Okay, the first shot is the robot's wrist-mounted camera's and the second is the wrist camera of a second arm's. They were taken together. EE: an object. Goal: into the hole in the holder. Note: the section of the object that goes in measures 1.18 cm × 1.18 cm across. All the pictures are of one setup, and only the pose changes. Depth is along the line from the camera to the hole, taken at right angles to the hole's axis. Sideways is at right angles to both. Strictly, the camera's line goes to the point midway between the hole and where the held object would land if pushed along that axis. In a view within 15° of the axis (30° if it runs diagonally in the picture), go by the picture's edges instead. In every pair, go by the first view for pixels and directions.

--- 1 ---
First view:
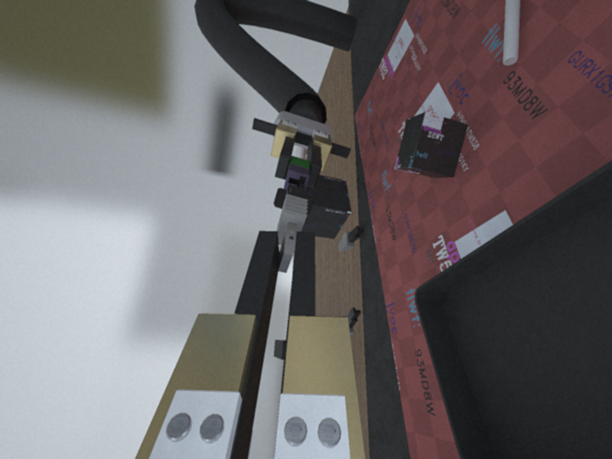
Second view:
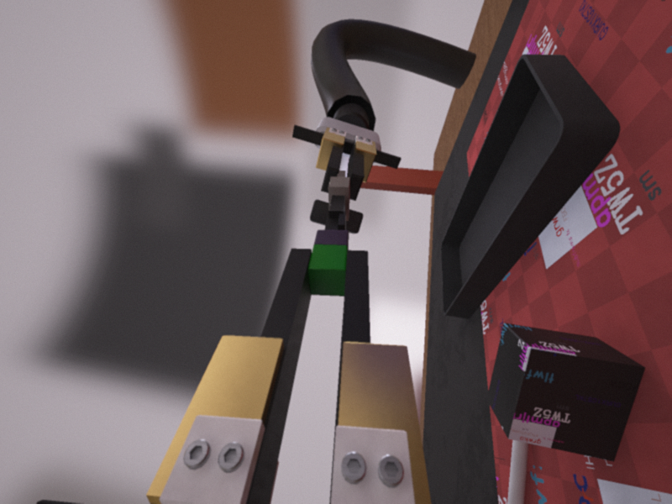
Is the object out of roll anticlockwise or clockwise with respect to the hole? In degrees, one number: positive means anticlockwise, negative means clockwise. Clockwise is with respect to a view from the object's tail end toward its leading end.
0

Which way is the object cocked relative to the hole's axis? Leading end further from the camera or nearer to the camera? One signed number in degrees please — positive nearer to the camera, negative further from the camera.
0
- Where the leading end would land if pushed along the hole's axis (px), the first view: (296, 182)

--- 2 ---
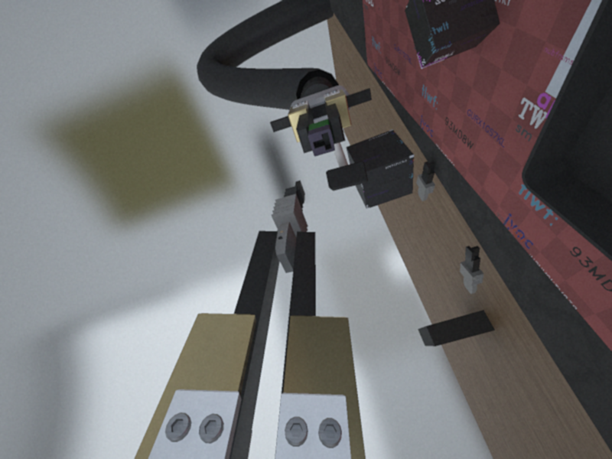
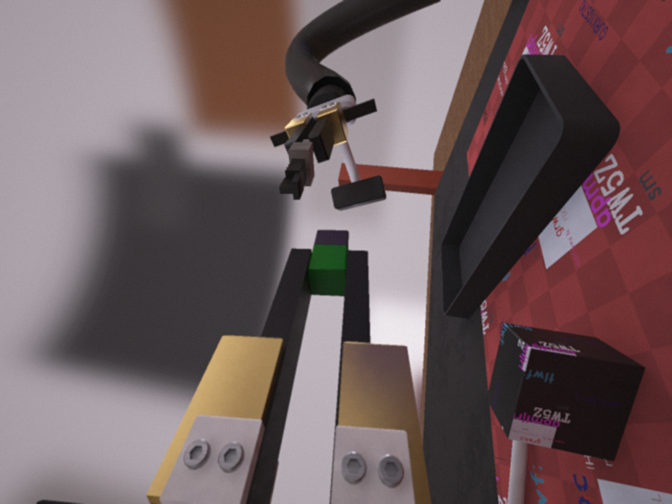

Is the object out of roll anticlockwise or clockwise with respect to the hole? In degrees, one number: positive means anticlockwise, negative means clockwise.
0

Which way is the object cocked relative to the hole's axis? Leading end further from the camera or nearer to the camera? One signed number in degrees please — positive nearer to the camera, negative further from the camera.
0
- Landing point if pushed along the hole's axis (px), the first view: (297, 176)

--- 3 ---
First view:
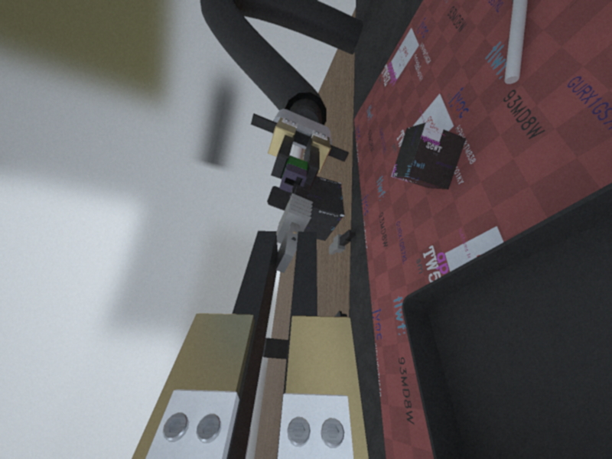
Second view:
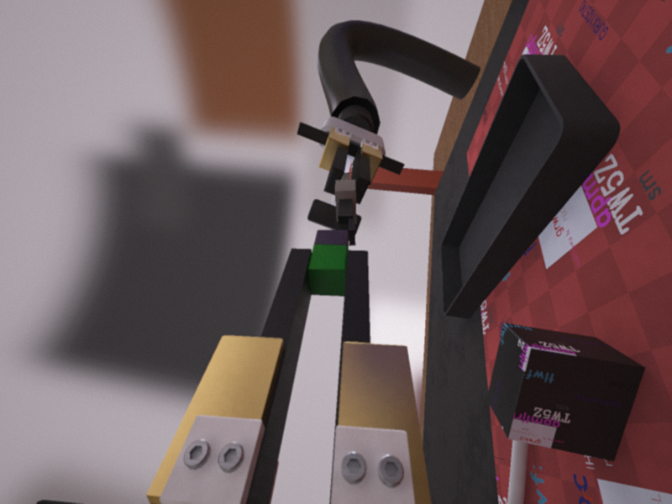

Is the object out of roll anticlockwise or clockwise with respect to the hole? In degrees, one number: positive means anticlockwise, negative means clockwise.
-3

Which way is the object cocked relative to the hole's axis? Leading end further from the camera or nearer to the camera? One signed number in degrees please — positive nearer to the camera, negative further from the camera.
1
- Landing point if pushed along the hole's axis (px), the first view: (300, 184)

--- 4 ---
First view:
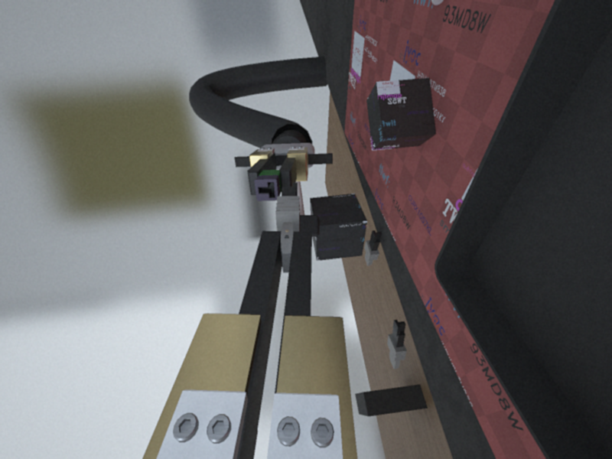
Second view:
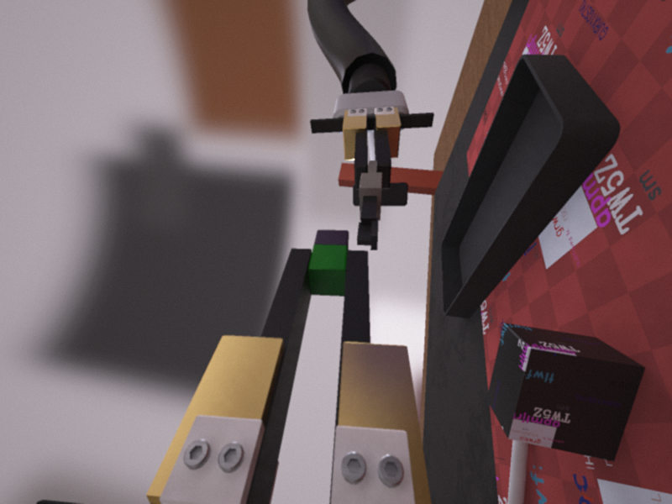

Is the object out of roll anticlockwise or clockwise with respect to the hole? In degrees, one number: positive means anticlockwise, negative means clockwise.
-3

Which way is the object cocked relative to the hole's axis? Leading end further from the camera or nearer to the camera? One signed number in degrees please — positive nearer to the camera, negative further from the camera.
7
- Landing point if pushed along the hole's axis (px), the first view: (290, 188)

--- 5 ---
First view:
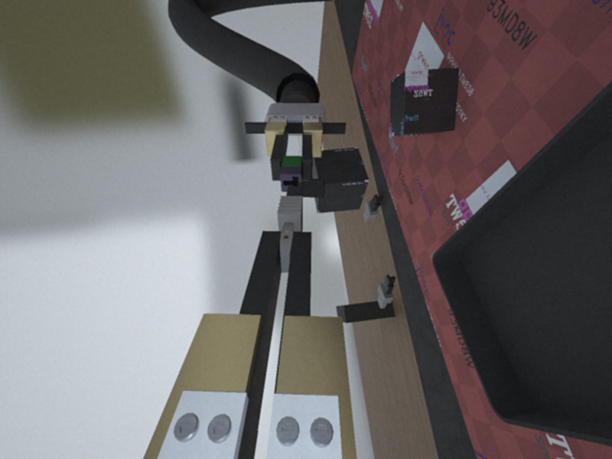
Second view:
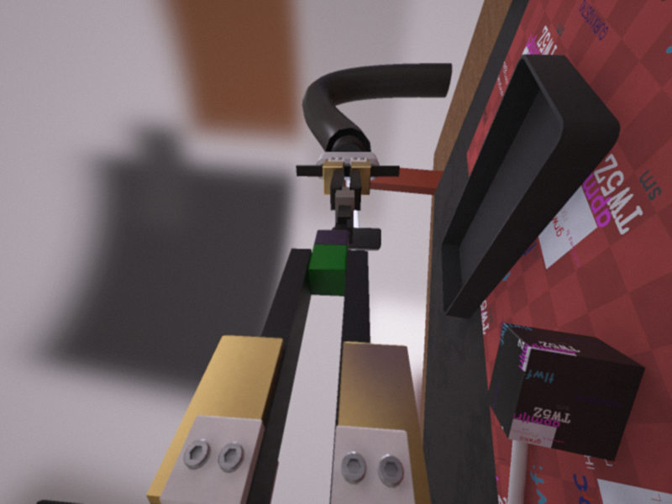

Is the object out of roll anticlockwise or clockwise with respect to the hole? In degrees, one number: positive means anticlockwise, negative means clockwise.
0

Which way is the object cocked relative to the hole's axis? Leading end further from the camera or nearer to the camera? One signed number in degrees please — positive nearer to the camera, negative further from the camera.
-7
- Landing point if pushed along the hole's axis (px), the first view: (296, 176)

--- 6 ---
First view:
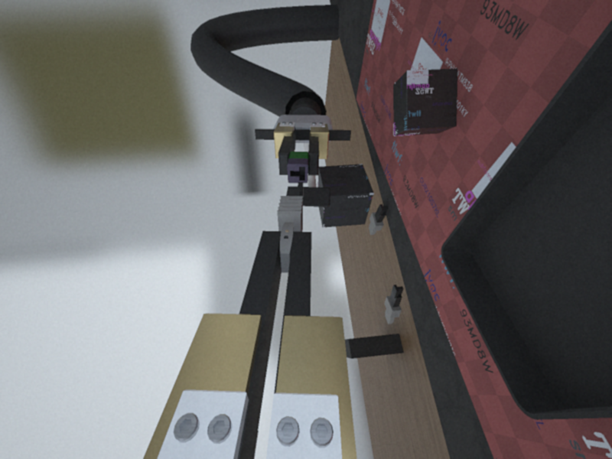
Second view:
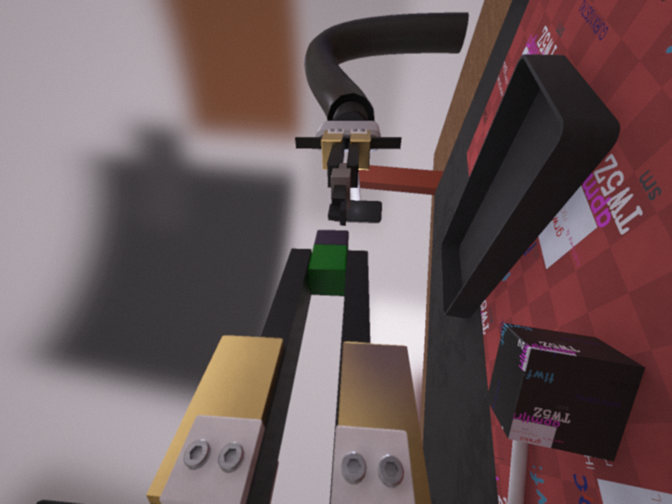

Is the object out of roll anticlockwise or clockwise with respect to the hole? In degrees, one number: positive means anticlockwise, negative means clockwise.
0

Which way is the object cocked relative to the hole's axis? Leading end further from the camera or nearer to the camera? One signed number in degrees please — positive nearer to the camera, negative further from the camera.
0
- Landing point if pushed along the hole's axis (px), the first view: (297, 173)
